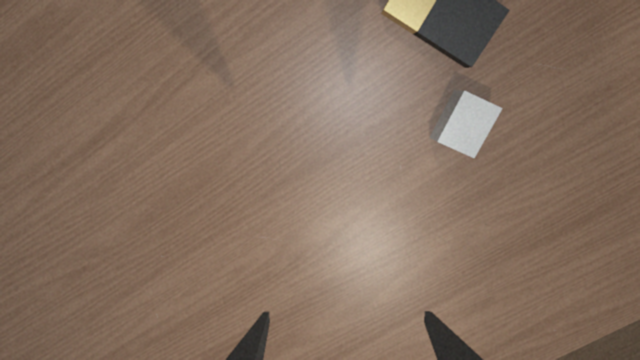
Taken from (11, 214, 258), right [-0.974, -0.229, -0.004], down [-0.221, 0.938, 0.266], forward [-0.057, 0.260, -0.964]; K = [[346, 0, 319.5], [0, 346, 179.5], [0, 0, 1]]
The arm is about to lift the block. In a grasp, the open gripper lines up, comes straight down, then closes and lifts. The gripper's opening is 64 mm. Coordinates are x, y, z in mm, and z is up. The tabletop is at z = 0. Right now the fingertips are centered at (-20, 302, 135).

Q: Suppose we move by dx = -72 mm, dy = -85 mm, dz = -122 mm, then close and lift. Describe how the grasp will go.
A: It's held firmly, and lifts cleanly.

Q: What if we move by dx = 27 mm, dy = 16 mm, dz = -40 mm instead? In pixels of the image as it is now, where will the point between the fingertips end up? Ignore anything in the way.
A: (284, 283)

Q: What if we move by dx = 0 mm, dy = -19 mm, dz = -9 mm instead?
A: (356, 265)
